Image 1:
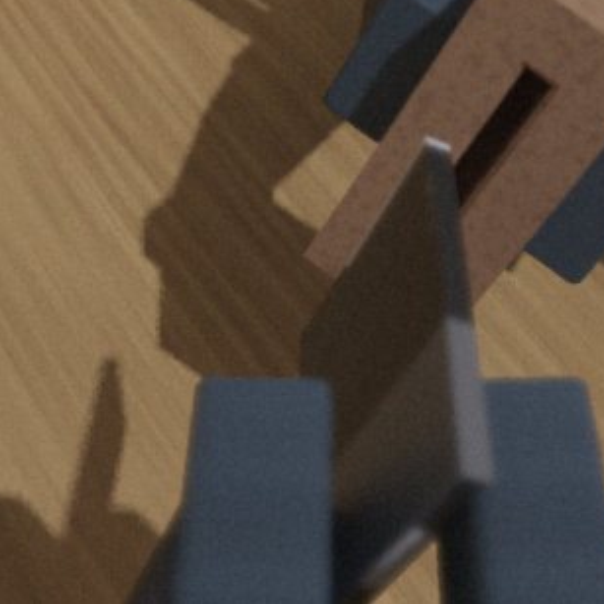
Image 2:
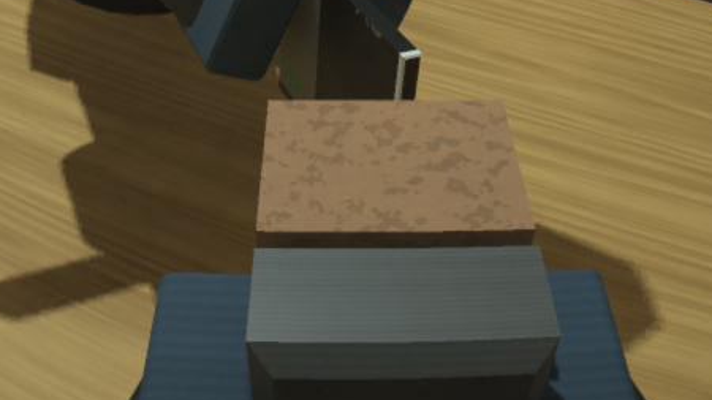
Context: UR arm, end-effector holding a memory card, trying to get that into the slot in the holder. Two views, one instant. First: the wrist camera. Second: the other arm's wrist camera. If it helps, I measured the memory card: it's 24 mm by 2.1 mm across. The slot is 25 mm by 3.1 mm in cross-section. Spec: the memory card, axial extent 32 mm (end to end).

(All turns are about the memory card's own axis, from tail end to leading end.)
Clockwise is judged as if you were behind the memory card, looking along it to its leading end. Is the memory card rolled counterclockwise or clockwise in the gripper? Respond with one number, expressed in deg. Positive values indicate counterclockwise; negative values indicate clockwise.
-24
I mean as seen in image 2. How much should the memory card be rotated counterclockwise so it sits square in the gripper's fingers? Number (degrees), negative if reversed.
-24
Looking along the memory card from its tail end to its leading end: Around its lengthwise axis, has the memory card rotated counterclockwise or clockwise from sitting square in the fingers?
Clockwise
